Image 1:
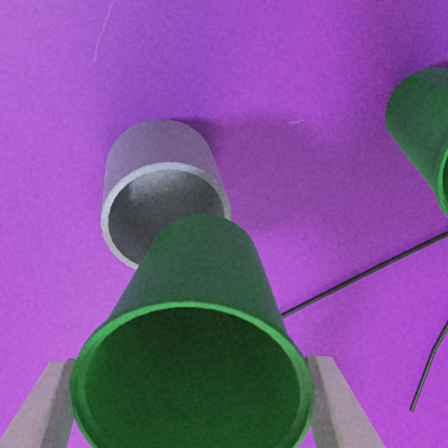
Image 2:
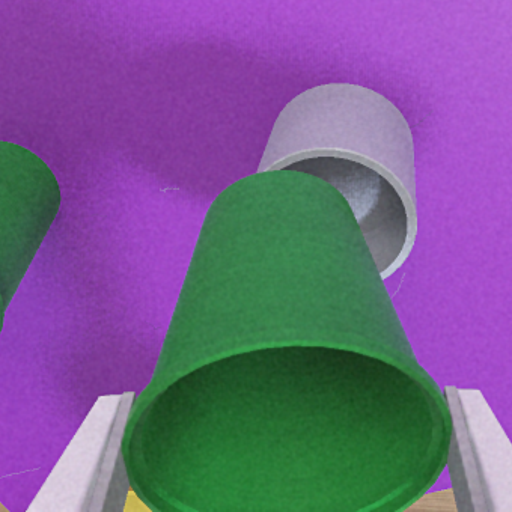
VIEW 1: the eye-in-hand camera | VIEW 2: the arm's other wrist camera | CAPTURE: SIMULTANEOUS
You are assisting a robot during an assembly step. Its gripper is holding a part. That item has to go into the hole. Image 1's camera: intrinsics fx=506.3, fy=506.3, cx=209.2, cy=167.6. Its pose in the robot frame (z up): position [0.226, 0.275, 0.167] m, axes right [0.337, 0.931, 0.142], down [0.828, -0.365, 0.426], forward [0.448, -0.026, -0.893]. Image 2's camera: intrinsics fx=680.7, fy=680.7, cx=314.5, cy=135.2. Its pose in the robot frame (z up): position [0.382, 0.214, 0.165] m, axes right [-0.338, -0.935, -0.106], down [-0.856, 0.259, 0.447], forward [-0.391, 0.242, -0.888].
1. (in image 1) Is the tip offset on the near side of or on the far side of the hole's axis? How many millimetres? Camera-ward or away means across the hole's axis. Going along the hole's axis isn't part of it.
7.5 mm to the far side
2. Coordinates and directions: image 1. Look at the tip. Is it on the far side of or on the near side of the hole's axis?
Far side
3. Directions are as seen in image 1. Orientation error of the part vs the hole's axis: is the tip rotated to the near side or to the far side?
Far side
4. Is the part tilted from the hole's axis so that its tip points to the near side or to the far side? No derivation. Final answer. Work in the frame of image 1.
Far side
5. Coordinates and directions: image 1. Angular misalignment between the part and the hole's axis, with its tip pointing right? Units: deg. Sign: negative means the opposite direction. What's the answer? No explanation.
10
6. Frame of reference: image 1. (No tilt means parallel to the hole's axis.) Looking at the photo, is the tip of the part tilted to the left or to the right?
To the right.
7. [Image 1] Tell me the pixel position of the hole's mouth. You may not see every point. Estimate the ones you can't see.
[167, 222]
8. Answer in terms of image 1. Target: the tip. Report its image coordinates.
[203, 263]
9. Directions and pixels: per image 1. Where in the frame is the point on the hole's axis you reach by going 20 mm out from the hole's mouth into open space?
[172, 261]
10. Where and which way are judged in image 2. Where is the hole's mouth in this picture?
[329, 224]
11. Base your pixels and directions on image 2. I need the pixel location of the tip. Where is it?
[279, 233]
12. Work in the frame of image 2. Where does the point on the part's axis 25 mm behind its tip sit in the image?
[283, 324]
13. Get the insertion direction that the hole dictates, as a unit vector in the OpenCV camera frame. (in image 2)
[0.11, -0.45, 0.89]
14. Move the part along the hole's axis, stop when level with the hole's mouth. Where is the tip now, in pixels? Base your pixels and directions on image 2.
[289, 198]
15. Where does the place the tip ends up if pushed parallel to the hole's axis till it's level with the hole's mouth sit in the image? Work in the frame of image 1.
[197, 237]
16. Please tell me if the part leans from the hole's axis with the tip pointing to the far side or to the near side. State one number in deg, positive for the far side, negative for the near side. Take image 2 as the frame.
-2
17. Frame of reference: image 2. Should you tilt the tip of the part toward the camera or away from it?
away
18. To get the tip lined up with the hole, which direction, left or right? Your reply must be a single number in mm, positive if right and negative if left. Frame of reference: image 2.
10.2
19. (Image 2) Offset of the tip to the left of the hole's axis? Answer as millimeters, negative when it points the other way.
10.2
